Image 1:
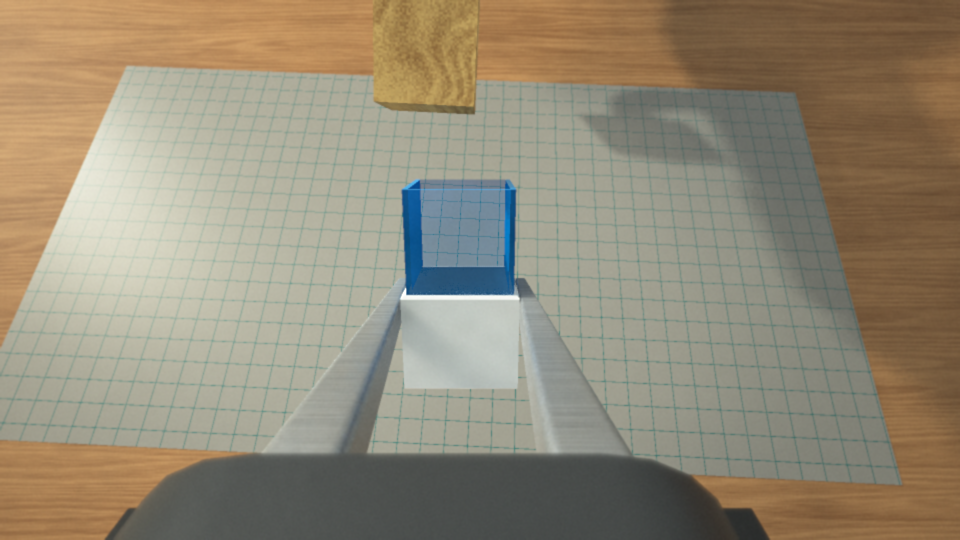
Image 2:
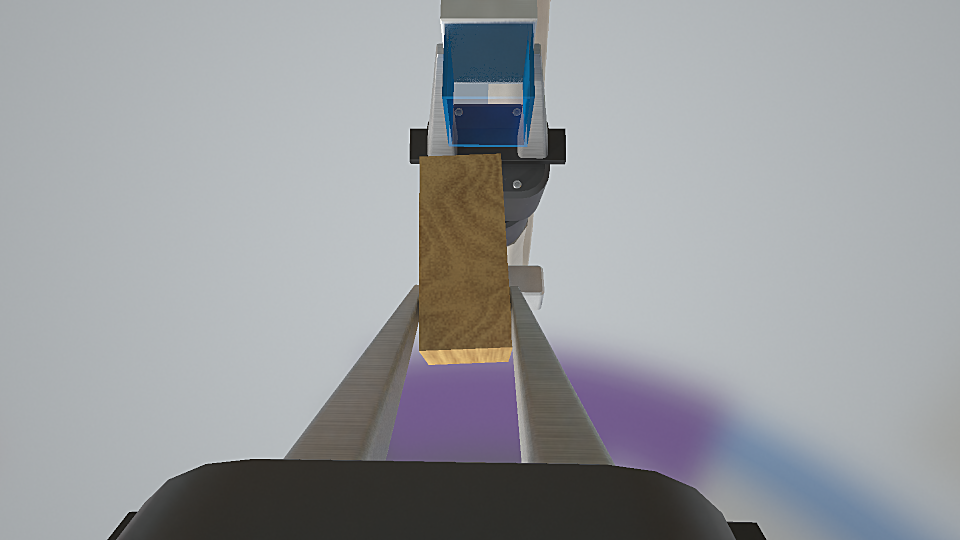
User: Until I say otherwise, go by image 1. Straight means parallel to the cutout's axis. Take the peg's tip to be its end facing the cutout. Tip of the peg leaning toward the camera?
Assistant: Yes
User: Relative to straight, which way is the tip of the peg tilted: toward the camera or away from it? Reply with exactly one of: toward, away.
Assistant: toward
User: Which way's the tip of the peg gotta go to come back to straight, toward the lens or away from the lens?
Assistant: Away
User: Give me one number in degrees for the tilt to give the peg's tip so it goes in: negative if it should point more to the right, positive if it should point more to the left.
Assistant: -3.0°
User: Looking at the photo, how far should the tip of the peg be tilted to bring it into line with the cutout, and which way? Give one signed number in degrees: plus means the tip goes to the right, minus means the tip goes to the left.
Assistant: 3.0°
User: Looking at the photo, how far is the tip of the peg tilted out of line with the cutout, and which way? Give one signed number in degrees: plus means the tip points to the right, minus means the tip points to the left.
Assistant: -3.0°
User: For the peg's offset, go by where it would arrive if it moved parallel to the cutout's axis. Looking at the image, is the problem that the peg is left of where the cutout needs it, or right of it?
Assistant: It's left of it.
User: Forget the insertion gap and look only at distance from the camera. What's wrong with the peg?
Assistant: Too far from the camera.
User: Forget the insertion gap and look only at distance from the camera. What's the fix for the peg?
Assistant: Move it toward the camera.
